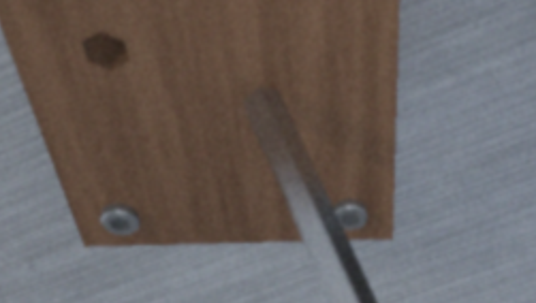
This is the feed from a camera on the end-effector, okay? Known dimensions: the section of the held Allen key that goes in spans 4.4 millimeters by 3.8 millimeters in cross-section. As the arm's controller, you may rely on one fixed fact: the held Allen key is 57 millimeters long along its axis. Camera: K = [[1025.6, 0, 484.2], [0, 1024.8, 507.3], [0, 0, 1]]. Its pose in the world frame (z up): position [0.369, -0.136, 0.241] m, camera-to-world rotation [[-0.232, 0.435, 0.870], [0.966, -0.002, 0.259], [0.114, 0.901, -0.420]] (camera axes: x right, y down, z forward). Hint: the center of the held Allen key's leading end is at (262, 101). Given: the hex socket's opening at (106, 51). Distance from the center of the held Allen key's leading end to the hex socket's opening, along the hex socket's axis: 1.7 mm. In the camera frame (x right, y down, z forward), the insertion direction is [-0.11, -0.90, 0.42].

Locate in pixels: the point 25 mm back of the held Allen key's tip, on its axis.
(344, 281)
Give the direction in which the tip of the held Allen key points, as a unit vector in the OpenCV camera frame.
[-0.40, -0.84, 0.36]
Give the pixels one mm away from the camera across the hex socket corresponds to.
8.2
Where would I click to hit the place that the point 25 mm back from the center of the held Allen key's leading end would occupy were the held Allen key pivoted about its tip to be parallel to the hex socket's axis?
(268, 293)
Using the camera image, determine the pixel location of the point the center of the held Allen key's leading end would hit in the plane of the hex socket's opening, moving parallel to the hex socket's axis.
(262, 89)
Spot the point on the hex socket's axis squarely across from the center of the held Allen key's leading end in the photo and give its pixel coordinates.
(105, 63)
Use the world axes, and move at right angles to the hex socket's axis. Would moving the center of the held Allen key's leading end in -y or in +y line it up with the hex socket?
-y
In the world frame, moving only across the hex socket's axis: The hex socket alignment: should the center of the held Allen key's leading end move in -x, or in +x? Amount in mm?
-x, 2.8 mm
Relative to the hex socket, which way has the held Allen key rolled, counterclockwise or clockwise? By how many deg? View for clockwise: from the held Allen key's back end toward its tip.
Counterclockwise, 4°
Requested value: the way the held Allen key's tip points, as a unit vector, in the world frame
[0.04, -0.29, -0.96]
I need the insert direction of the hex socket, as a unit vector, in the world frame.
[0.00, 0.00, -1.00]
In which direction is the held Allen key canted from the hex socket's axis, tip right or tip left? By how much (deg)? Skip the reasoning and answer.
Left, 17°
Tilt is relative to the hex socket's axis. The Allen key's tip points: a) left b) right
a
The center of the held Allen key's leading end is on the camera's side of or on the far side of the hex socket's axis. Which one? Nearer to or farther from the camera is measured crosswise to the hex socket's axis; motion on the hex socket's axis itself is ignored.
Far side
